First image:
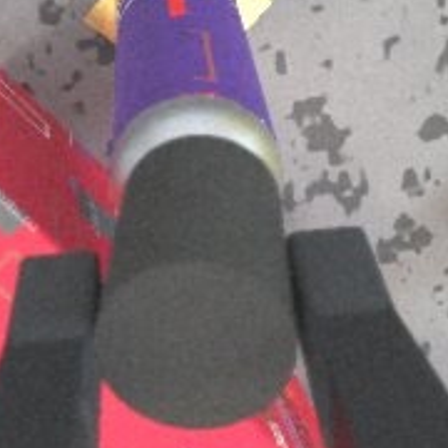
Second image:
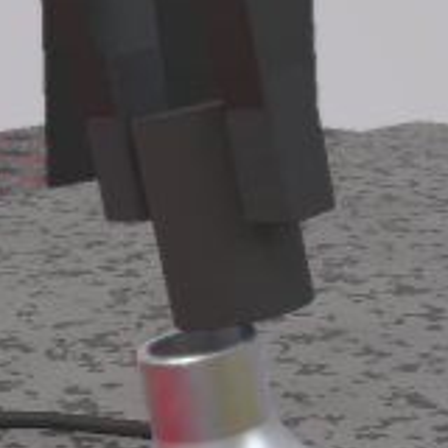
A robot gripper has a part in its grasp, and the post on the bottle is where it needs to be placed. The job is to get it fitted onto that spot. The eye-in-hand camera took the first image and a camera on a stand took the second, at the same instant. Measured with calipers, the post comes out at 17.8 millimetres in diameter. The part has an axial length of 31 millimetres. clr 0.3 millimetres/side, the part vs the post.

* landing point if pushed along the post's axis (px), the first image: (200, 201)
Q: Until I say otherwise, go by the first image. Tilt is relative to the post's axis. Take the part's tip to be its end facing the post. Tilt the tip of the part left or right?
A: Left
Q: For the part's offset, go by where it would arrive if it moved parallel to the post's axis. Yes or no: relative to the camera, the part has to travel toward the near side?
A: No
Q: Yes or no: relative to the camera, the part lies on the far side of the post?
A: No
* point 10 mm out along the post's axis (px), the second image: (183, 273)
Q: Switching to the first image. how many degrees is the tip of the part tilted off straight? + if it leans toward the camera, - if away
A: -3°
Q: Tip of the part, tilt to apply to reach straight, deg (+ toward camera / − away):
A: 3°
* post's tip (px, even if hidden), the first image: (205, 264)
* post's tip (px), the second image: (196, 340)
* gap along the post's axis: 1.0 mm
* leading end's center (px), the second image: (244, 312)
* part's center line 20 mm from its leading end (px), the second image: (216, 178)
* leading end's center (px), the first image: (201, 205)
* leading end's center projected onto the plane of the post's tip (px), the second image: (246, 319)
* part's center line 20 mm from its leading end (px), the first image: (197, 290)
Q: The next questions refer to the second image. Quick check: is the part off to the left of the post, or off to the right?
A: It's off to the right.
